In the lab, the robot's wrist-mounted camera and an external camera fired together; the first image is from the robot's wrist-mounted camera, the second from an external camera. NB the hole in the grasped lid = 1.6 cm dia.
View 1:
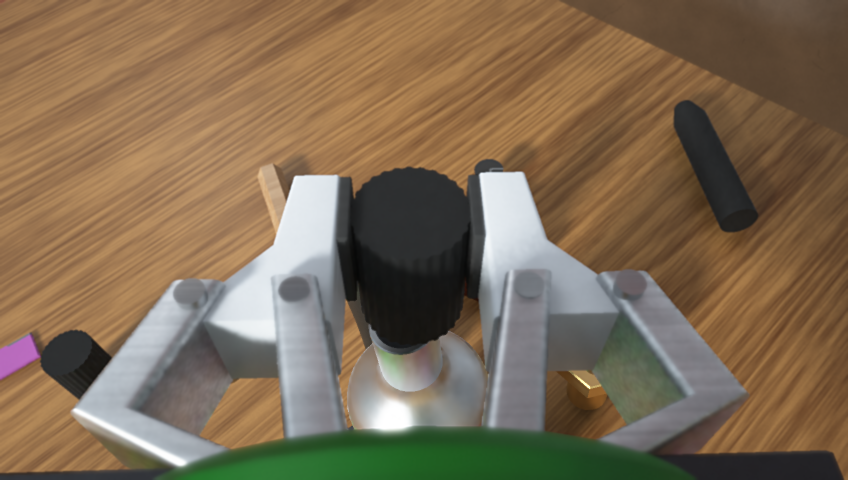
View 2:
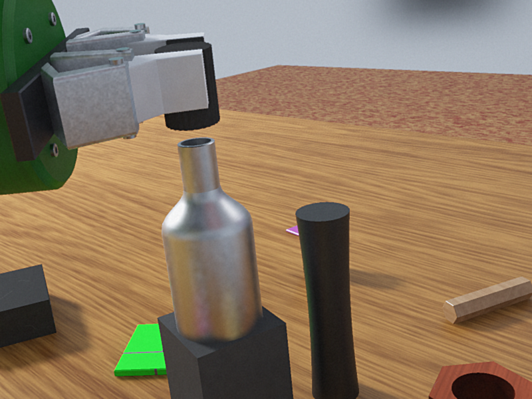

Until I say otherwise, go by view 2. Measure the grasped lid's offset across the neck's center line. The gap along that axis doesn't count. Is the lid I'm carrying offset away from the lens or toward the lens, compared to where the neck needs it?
It's offset toward the lens.
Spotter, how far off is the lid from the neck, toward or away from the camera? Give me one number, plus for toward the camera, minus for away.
+3.0 mm
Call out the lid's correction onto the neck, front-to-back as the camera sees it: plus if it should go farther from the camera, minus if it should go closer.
+3.0 mm
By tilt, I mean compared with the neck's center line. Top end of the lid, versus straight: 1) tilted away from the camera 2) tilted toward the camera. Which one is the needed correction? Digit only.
1
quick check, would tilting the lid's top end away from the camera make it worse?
no
